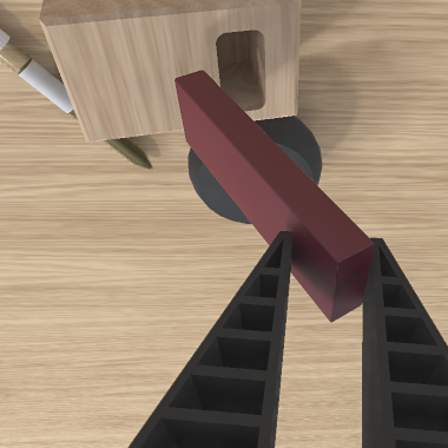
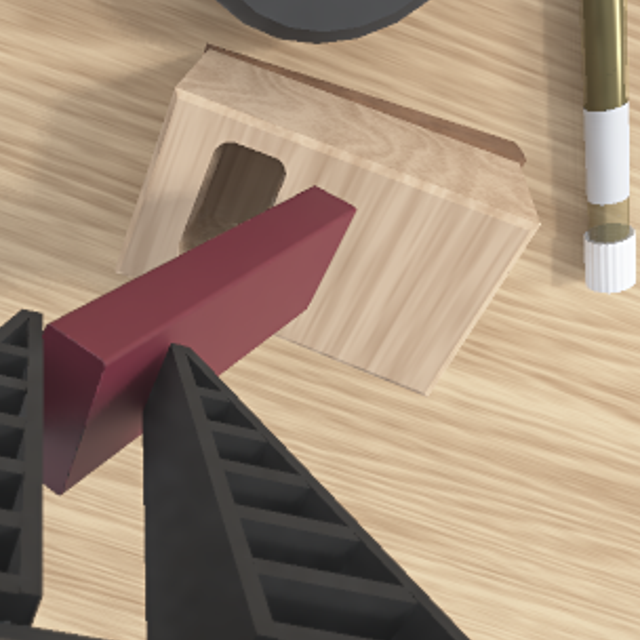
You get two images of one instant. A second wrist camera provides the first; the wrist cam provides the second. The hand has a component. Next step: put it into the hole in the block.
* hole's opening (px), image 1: [242, 74]
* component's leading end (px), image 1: [194, 107]
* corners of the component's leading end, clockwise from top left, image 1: [173, 78], [203, 68], [212, 133], [186, 142]
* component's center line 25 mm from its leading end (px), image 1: [230, 148]
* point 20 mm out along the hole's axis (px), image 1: [253, 108]
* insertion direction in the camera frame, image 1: [-0.23, -0.74, 0.63]
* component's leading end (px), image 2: [309, 249]
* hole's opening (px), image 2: [228, 215]
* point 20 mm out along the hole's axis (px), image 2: [212, 251]
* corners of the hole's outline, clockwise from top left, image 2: [219, 136], [291, 163], [237, 287], [172, 261]
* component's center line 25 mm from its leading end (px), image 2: [253, 285]
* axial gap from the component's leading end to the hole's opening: 10.5 mm
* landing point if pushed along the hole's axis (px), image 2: [313, 230]
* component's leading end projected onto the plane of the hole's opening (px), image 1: [191, 89]
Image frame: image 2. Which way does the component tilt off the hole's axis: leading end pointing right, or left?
right
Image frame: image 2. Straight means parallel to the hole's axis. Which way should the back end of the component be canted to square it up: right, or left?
It should be canted right.
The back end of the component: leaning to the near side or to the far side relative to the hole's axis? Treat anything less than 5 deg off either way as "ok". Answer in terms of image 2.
ok
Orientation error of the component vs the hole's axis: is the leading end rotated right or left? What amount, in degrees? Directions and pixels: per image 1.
left, 20 deg
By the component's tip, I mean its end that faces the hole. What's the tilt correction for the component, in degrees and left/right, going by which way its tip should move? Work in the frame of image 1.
20° right
